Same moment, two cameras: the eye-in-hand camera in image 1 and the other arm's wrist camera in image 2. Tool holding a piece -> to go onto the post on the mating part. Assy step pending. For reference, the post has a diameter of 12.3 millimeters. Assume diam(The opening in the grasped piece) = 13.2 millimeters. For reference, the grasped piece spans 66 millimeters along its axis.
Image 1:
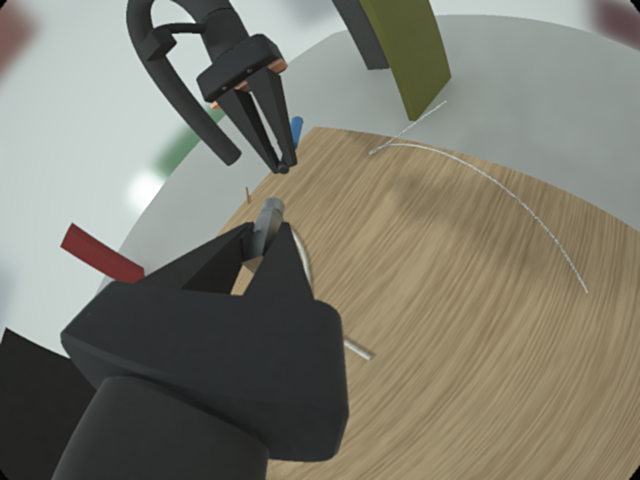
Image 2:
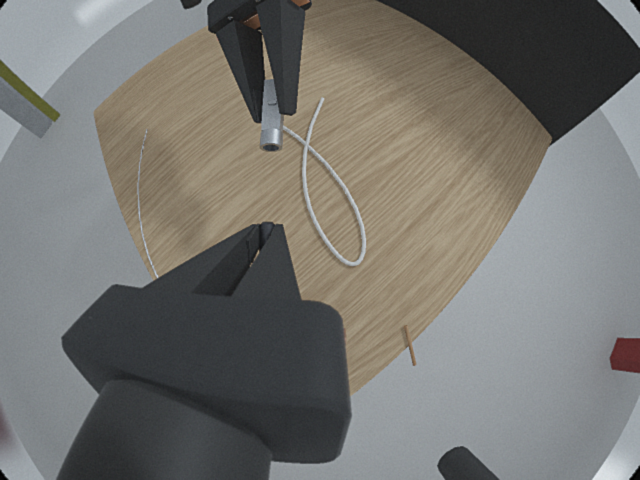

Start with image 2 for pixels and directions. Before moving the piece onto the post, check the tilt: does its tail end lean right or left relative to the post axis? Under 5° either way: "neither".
neither
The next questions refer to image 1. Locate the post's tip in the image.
(283, 170)
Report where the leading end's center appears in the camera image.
(274, 205)
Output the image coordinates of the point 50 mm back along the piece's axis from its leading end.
(263, 249)
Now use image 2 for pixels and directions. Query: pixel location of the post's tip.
(267, 221)
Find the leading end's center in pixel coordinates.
(270, 147)
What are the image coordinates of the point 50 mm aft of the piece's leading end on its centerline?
(274, 98)
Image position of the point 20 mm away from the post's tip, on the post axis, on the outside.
(268, 196)
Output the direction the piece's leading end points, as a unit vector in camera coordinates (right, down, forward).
[0.00, 1.00, -0.05]
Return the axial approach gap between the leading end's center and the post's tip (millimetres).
61 mm
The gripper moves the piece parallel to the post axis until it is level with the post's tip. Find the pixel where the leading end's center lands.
(267, 221)
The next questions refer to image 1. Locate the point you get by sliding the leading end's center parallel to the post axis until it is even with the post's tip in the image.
(283, 170)
